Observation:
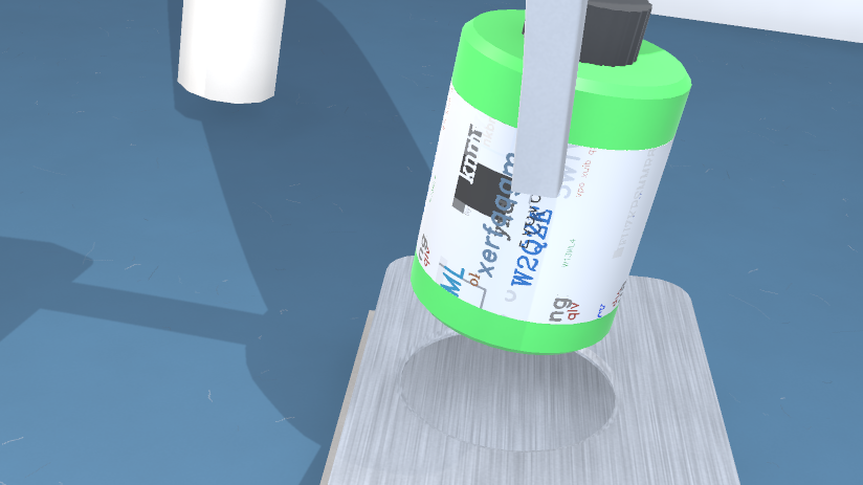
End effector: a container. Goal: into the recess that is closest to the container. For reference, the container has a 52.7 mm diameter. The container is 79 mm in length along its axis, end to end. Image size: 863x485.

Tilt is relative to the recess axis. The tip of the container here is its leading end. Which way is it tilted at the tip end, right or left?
left
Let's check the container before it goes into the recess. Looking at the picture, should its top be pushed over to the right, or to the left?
Left
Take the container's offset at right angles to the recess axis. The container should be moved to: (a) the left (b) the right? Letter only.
b
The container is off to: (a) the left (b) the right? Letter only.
a
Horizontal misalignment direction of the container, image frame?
left
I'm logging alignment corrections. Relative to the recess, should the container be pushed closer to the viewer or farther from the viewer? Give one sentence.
It should be pushed farther from the viewer.
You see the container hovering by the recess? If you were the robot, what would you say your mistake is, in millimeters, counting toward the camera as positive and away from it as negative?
+2 mm
